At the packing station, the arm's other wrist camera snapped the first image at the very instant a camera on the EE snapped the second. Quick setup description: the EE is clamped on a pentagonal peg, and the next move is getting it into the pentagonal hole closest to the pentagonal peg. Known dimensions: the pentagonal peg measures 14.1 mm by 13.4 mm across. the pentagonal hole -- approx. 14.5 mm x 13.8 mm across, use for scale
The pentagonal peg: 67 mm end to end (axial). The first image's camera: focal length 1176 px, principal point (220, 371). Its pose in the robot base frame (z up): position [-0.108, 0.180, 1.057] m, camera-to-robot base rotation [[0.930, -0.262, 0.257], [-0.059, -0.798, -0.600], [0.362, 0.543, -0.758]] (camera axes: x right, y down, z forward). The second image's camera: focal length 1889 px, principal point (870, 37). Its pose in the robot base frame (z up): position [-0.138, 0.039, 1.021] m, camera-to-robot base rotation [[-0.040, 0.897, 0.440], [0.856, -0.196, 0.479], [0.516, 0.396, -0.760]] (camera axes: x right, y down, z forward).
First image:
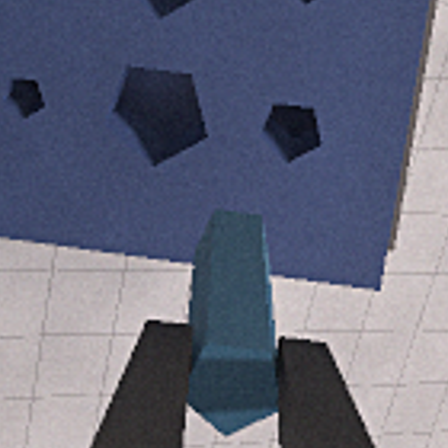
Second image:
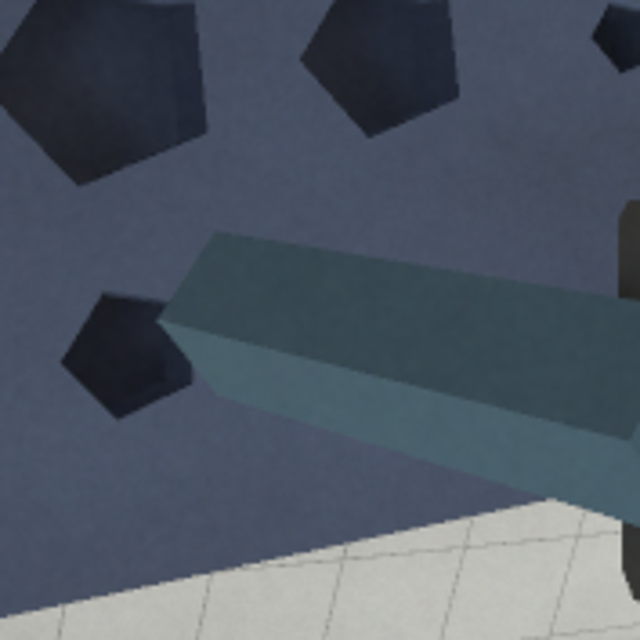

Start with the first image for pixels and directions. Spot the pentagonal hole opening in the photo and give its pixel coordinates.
(291, 131)
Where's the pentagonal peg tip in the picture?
(233, 243)
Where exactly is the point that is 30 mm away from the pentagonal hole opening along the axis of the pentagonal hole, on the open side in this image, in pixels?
(275, 186)
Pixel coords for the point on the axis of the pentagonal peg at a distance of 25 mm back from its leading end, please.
(233, 286)
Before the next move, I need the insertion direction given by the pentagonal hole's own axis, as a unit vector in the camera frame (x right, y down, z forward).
[0.16, -0.54, 0.82]
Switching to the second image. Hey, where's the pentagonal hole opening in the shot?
(132, 352)
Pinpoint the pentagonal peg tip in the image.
(241, 310)
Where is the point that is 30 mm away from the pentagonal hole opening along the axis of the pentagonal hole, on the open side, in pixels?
(192, 357)
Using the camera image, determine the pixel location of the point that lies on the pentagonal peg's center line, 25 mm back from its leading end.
(384, 343)
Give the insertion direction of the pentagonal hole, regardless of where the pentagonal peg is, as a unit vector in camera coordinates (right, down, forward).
[-0.53, 0.12, 0.84]
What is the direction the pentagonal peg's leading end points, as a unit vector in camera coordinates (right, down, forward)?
[-0.69, 0.00, 0.73]
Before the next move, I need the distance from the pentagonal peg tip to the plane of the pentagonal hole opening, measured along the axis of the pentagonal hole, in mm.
55.0
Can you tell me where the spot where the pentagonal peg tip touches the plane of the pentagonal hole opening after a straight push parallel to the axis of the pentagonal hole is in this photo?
(120, 310)
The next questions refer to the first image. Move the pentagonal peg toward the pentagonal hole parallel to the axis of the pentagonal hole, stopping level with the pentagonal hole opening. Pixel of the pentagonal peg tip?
(270, 132)
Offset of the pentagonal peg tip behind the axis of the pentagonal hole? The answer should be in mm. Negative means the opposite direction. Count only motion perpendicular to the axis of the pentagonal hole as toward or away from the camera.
1.7
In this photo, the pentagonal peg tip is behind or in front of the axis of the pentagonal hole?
Behind
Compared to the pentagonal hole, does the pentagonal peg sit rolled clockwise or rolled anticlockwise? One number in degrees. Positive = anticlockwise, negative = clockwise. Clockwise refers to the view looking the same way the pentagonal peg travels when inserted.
-3
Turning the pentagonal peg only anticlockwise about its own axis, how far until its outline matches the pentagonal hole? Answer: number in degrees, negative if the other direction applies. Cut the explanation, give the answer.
3
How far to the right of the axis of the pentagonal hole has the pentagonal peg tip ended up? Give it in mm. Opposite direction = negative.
-4.5
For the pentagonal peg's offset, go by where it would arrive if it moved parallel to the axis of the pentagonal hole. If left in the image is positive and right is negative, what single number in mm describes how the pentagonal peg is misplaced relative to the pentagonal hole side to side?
+4.5 mm
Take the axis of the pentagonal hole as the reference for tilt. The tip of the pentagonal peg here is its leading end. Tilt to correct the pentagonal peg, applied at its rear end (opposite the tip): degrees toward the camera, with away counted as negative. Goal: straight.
-12°
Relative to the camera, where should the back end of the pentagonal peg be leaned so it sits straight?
Away from the camera
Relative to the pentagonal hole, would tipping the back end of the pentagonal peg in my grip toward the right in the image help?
No
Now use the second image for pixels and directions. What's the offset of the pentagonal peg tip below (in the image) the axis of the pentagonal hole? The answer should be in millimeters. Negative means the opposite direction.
-4.6
